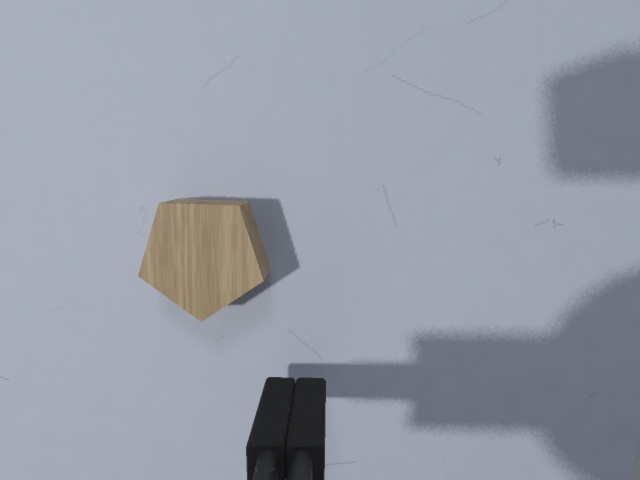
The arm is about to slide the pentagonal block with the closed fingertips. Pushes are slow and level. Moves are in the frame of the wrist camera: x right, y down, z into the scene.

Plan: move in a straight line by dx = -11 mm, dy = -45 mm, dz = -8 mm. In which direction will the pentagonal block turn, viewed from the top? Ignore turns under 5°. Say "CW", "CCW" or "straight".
CCW
